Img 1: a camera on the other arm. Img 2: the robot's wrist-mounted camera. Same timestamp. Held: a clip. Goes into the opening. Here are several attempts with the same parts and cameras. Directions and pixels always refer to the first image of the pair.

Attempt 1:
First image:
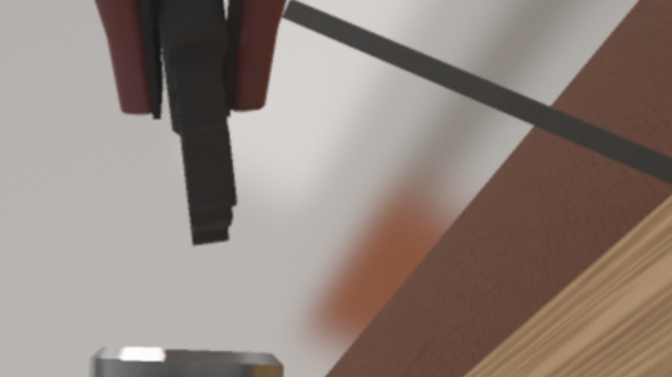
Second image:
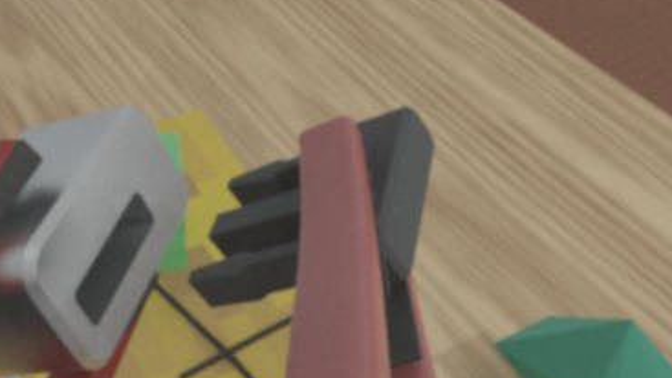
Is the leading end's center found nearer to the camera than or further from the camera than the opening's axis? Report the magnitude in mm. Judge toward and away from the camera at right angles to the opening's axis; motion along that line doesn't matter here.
0 mm
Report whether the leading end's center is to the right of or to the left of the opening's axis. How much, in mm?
0 mm
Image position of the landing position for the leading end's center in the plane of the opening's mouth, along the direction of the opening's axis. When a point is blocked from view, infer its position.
[207, 353]

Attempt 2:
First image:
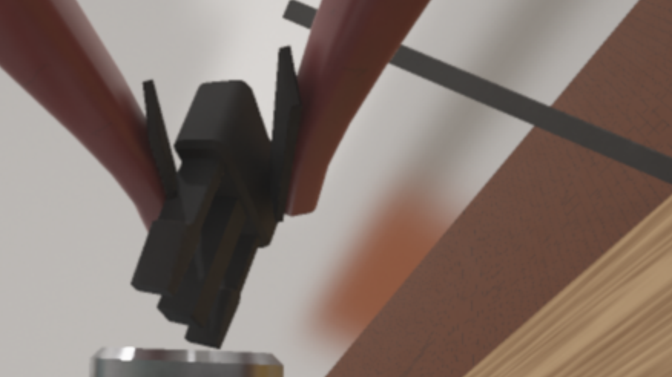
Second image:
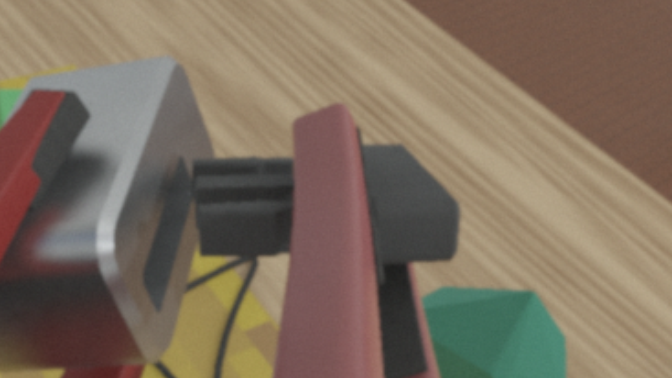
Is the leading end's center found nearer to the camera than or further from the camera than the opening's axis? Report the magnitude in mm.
0 mm
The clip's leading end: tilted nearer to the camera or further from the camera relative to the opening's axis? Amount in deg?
12° nearer
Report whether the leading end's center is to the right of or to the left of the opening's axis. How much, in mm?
5 mm left
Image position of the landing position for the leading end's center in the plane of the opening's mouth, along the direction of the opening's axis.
[178, 352]

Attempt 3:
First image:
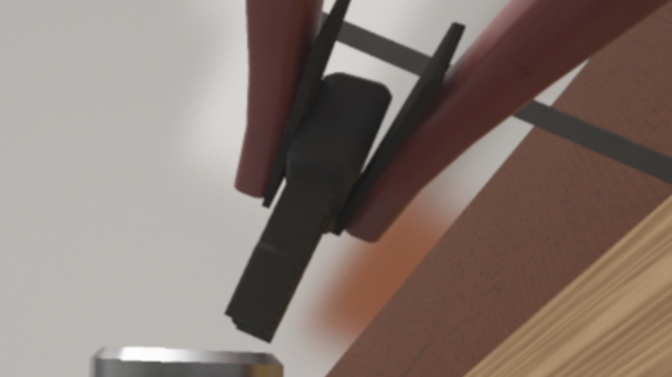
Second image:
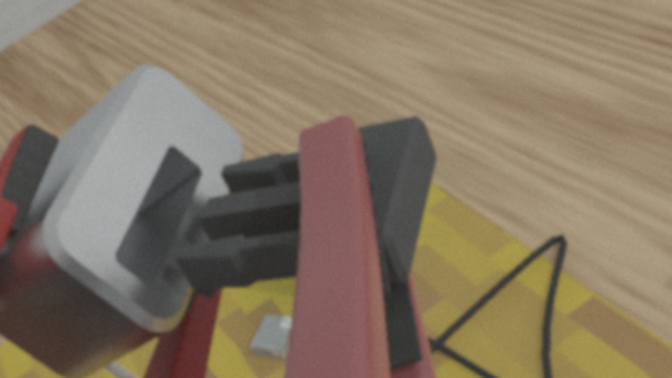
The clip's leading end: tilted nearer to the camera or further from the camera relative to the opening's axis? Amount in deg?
1° further
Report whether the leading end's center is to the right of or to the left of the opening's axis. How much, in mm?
8 mm right
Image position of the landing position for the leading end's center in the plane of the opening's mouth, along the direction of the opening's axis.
[249, 355]
